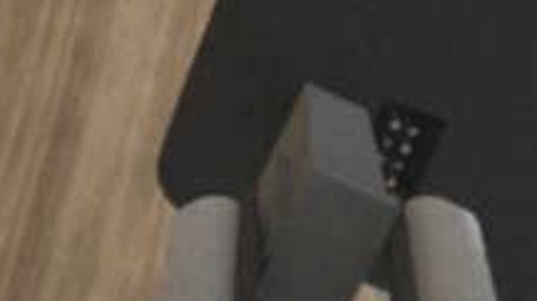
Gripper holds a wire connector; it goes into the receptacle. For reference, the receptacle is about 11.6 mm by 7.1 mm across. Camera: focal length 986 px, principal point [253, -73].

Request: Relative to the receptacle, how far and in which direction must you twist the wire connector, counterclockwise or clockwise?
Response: Twist it 4° counterclockwise.
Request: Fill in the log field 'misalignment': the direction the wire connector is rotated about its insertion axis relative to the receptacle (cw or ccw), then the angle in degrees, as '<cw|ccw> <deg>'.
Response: cw 4
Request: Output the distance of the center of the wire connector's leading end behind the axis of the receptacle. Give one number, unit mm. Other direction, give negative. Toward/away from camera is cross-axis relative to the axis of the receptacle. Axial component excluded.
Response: -4.1
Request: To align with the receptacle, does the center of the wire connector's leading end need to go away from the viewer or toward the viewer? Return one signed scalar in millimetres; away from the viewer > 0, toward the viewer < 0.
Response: 4.1
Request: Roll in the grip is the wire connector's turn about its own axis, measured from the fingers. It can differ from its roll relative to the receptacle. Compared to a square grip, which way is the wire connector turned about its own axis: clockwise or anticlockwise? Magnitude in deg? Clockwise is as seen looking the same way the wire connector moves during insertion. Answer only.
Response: clockwise, 25 degrees
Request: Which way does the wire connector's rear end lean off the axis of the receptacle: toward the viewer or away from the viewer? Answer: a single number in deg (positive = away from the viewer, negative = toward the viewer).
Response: -1
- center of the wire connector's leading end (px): [312, 143]
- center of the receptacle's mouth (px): [394, 160]
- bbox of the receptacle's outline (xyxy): [341, 97, 448, 221]
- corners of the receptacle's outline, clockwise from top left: [383, 97], [448, 122], [405, 221], [341, 197]
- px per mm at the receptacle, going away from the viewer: 9.3
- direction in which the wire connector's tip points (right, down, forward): [0.03, -0.14, 0.99]
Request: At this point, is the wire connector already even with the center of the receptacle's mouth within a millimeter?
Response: no
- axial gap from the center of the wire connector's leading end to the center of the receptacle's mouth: 2.9 mm
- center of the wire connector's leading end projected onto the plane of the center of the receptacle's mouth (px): [312, 132]
